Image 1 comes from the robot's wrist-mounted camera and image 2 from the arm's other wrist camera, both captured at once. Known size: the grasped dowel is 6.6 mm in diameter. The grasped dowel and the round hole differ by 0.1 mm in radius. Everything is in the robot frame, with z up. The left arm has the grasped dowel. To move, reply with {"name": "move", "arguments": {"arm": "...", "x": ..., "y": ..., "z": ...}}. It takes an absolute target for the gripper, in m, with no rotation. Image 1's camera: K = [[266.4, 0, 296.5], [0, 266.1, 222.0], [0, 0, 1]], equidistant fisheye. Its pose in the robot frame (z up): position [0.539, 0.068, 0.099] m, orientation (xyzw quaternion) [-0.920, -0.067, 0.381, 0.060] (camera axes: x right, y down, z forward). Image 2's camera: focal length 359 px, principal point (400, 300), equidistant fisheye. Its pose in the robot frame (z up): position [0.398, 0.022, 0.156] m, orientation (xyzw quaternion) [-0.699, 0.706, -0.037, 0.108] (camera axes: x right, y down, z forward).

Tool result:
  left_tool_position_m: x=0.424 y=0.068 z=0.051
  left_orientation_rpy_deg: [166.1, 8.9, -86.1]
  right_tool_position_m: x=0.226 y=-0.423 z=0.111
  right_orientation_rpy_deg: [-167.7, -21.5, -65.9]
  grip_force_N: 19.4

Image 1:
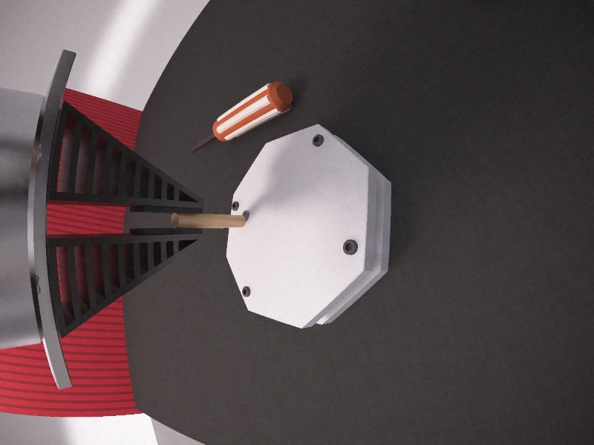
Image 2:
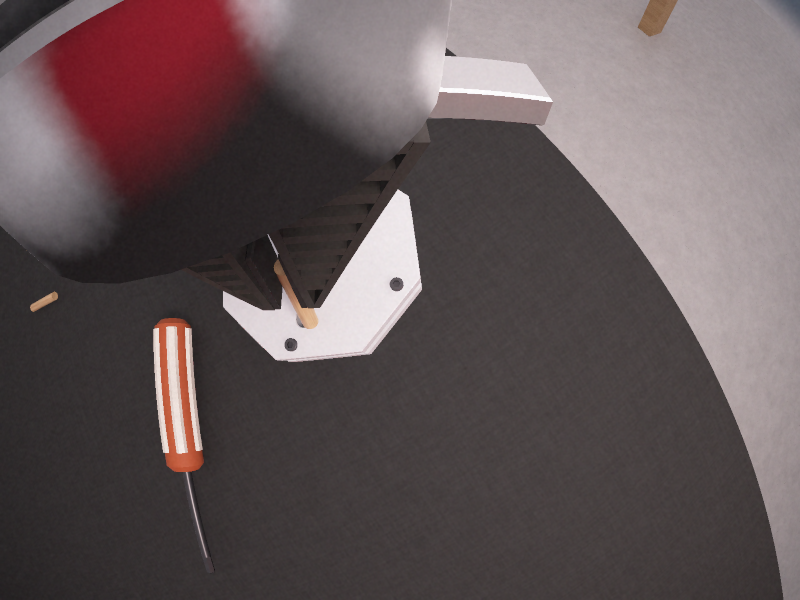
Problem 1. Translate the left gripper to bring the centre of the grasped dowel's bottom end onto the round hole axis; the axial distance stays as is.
{"name": "move", "arguments": {"arm": "left", "x": 0.425, "y": 0.071, "z": 0.051}}
